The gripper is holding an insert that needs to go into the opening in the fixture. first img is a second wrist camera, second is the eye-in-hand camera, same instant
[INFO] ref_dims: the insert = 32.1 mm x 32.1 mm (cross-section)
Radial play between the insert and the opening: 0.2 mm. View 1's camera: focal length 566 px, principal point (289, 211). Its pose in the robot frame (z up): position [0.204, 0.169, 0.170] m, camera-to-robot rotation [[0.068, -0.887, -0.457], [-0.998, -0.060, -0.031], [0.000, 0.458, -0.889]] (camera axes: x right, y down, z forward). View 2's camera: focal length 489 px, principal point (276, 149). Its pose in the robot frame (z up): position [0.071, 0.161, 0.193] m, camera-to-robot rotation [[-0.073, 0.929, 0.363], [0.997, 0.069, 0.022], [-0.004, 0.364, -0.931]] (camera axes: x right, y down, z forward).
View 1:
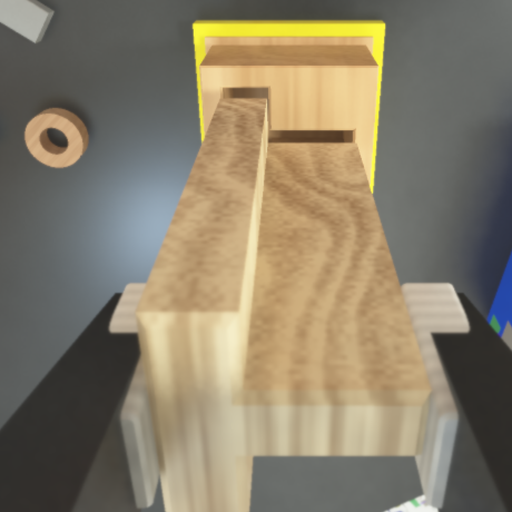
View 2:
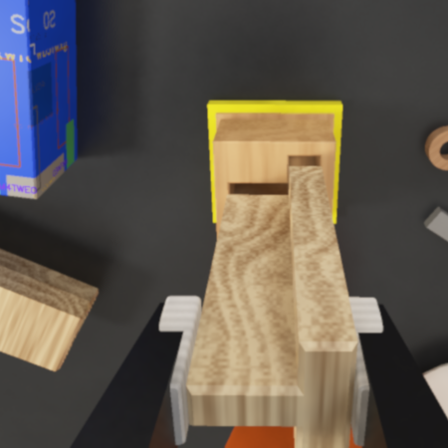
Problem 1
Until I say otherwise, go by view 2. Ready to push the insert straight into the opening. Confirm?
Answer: Yes. It's lined up and straight, so slide it straight in.
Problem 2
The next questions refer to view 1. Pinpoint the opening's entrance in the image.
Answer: (289, 150)
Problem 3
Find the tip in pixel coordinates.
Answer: (289, 161)
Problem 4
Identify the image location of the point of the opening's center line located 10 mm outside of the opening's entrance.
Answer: (289, 165)
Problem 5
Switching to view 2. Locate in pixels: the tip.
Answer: (273, 206)
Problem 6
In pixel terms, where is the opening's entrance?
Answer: (274, 197)
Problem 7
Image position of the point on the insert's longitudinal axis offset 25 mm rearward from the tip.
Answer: (272, 246)
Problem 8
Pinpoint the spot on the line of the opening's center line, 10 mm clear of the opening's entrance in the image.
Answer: (274, 210)
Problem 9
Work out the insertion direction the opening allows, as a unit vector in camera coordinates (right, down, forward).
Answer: [0.00, -0.36, 0.93]
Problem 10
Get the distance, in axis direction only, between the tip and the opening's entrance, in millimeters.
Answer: 7
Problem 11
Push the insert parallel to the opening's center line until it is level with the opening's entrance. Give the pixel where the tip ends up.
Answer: (273, 197)
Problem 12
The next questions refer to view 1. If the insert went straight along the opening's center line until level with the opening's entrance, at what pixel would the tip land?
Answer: (289, 150)
